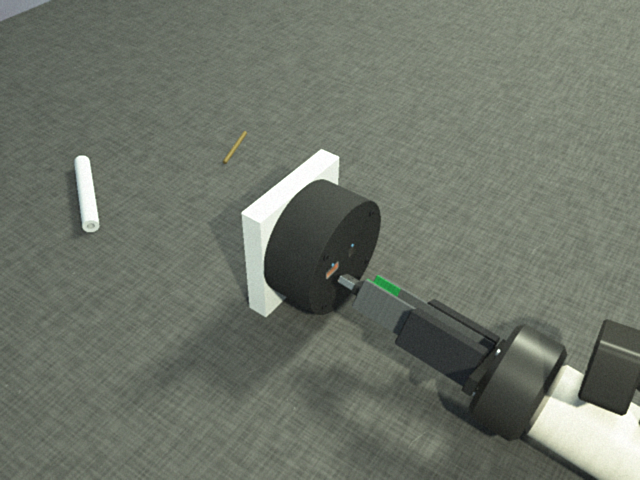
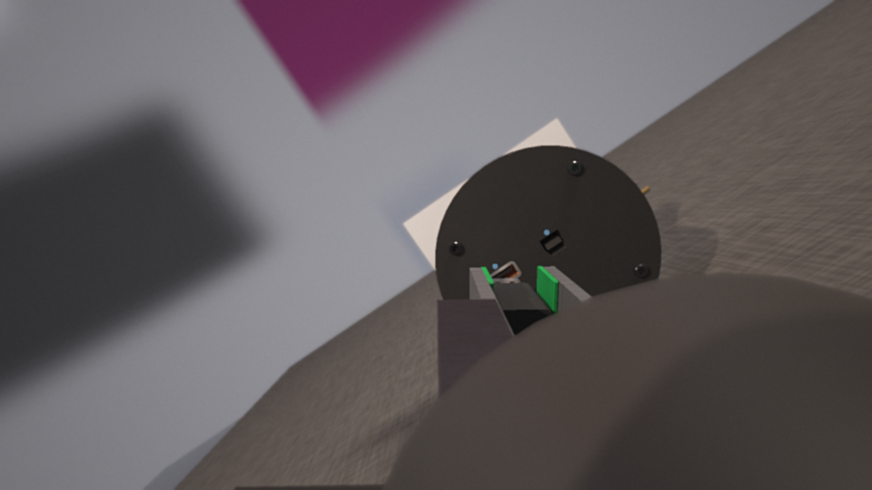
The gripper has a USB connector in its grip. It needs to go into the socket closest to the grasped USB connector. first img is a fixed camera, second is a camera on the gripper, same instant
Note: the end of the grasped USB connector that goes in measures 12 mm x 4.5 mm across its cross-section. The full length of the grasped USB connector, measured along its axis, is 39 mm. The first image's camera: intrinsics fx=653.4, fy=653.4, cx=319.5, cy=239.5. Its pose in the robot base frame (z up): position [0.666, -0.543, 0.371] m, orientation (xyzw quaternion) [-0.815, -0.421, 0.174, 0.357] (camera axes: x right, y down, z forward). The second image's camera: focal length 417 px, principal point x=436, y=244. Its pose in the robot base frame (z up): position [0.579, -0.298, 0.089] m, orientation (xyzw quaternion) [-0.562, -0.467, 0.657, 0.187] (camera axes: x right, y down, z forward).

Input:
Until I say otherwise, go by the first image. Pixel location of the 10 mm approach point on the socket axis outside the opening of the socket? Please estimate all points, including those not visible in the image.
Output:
x=344, y=276
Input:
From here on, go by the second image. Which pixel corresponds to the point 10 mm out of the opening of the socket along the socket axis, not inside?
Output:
x=505, y=282
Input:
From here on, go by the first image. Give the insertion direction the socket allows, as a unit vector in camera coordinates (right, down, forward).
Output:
[-0.81, -0.41, 0.42]
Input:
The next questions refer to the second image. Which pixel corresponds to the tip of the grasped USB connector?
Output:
x=501, y=284
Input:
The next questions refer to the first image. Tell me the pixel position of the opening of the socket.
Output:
x=332, y=270
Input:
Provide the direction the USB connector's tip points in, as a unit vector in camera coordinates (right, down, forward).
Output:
[-0.80, -0.47, 0.36]
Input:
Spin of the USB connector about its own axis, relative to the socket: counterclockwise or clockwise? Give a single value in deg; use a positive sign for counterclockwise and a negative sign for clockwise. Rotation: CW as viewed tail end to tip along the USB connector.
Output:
-34
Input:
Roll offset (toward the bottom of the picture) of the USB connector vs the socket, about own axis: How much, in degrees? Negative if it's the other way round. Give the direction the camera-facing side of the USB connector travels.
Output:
-34
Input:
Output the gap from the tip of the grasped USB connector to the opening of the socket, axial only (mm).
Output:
9 mm
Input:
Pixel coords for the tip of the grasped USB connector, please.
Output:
x=342, y=277
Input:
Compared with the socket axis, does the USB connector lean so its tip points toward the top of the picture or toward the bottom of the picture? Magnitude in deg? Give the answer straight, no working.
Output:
Up, 3°
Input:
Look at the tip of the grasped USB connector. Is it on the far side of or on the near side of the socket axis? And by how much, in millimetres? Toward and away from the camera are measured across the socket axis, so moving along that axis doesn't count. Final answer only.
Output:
Near side, 1 mm
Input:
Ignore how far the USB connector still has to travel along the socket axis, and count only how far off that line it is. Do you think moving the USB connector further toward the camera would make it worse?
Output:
Yes
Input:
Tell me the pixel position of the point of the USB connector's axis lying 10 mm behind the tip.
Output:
x=354, y=285
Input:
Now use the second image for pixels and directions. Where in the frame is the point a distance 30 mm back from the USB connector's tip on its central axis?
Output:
x=518, y=311
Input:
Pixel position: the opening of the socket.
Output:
x=502, y=277
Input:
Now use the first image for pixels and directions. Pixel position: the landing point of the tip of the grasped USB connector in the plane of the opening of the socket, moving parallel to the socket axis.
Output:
x=331, y=271
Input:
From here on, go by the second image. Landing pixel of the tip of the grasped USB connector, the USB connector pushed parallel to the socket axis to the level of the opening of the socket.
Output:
x=499, y=279
